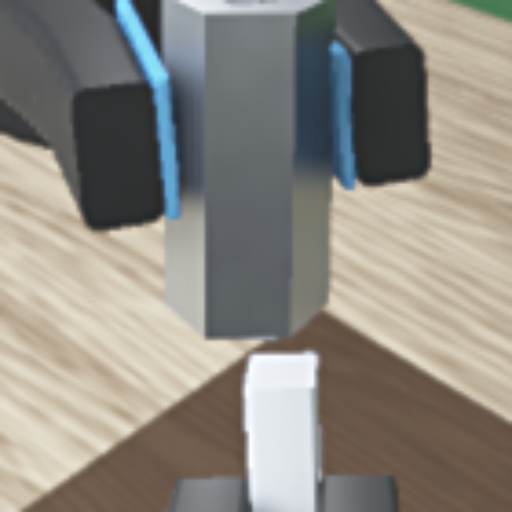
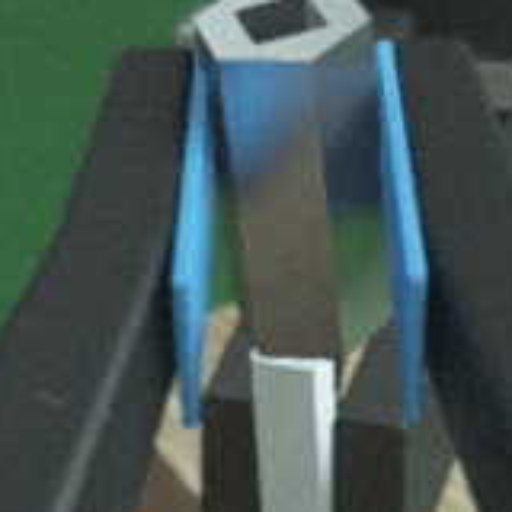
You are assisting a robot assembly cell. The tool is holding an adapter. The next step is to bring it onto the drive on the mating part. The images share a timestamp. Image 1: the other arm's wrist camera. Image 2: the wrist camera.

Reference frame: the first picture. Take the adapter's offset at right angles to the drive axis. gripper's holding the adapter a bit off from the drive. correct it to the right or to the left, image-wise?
to the right

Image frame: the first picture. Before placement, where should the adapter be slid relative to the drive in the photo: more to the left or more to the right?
It should be slid more to the right.

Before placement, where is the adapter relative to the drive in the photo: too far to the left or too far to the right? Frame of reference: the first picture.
It's too far to the left.

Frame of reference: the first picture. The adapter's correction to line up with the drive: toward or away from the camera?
Toward

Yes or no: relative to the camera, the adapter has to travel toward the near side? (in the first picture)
Yes

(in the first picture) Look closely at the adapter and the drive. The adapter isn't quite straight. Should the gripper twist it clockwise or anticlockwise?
clockwise

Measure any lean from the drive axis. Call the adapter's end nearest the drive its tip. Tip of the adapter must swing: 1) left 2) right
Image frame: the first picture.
2

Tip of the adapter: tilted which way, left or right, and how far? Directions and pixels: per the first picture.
3° to the left

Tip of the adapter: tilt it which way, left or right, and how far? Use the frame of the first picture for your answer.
3° to the right
